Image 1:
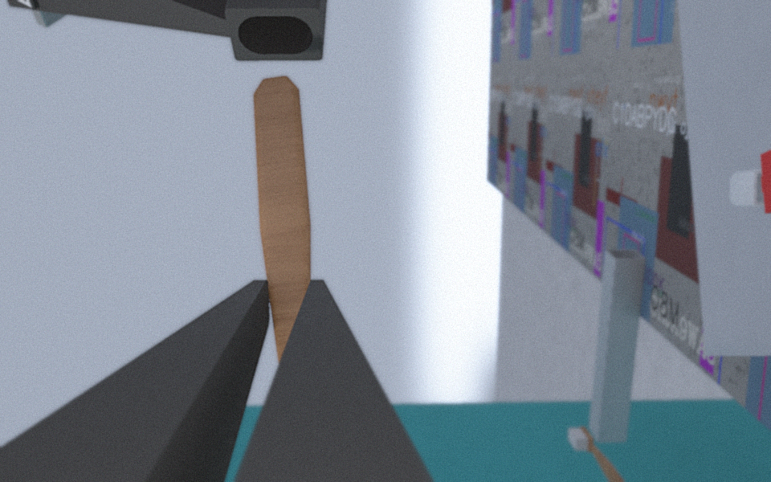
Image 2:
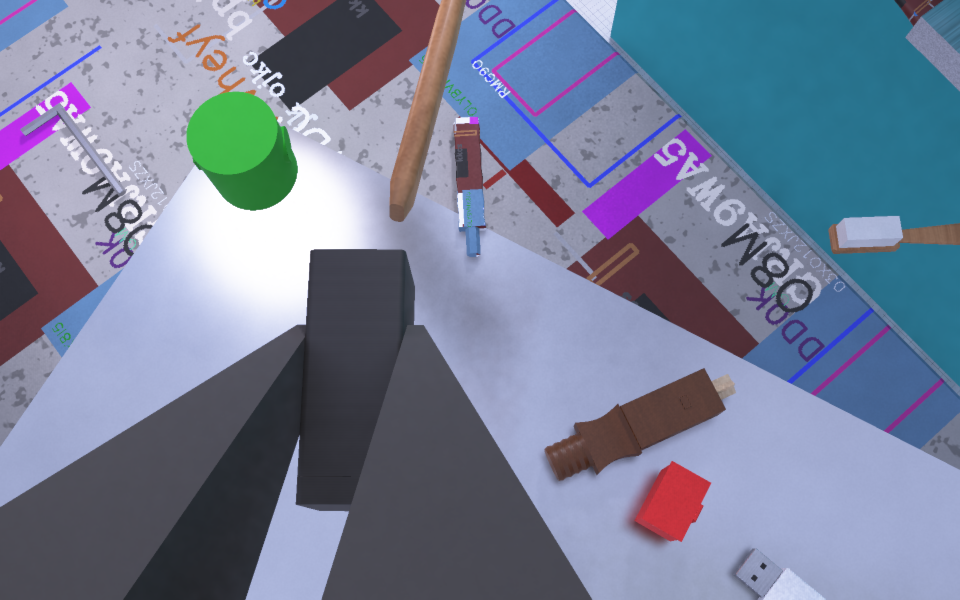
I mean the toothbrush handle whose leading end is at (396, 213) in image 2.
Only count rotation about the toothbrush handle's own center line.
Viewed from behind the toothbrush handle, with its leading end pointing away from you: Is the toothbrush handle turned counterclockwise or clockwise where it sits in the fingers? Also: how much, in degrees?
counterclockwise, 4 deg
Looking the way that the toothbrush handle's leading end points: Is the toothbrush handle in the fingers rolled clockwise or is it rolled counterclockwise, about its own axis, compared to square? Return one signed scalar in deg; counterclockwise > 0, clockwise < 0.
4
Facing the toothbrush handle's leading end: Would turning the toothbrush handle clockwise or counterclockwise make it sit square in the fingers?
counterclockwise
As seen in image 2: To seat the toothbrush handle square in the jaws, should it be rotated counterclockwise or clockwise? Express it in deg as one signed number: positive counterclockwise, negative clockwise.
4
